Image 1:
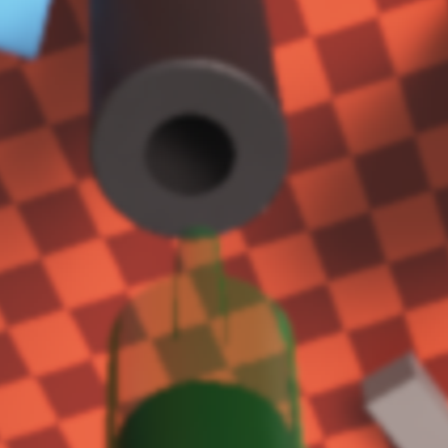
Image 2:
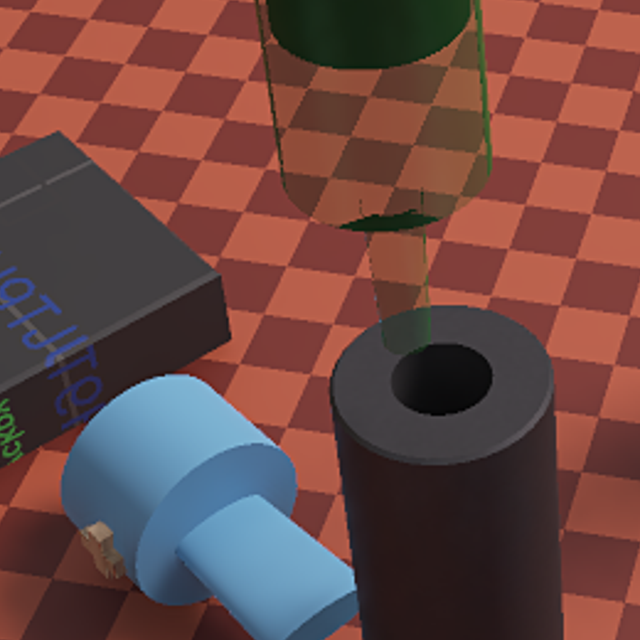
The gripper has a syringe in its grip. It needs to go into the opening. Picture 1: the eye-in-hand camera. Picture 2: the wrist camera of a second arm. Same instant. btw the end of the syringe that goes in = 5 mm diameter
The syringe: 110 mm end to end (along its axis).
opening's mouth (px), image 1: [190, 155]
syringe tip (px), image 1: [198, 243]
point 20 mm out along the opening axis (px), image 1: [200, 268]
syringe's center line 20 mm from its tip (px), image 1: [202, 363]
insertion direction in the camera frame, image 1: [-0.12, -0.67, 0.74]
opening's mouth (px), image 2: [441, 378]
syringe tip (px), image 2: [407, 338]
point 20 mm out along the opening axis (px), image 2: [427, 207]
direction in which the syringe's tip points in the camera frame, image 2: [-0.02, 0.76, 0.64]
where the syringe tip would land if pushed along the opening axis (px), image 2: [414, 411]
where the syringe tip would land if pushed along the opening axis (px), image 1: [193, 195]

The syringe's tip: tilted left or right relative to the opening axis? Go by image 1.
right

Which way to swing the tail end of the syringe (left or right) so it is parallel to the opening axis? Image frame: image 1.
right

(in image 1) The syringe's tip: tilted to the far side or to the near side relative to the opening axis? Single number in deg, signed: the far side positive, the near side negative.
1

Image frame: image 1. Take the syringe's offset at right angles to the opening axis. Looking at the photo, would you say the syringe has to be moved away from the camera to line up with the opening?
No

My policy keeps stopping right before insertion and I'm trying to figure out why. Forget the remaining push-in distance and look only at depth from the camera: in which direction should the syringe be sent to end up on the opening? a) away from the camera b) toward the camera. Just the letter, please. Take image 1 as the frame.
b

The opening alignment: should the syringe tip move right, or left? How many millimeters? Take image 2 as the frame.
3 mm right

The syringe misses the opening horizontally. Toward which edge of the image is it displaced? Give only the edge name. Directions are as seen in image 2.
left
